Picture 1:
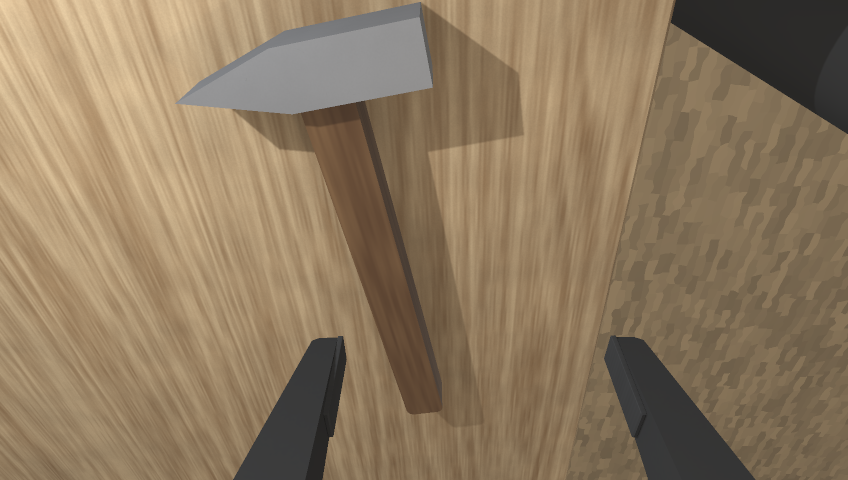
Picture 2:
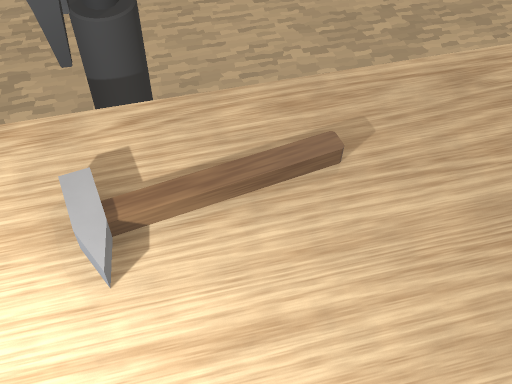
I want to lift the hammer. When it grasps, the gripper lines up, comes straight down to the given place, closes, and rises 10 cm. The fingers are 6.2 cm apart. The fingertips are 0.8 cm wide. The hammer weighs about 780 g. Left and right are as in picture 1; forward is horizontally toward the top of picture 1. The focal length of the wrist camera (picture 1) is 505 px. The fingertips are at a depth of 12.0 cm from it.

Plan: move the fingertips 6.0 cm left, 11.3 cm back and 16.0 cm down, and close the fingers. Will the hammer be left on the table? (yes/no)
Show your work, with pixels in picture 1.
Open fingertips: (301, 275) and (400, 275)
Their height above the table: 1.5 cm
Way in: a finger hits the hammer at (400, 288).
Answer: yes

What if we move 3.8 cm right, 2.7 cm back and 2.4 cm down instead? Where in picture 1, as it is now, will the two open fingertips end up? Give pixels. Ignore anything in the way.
(488, 348) and (691, 347)
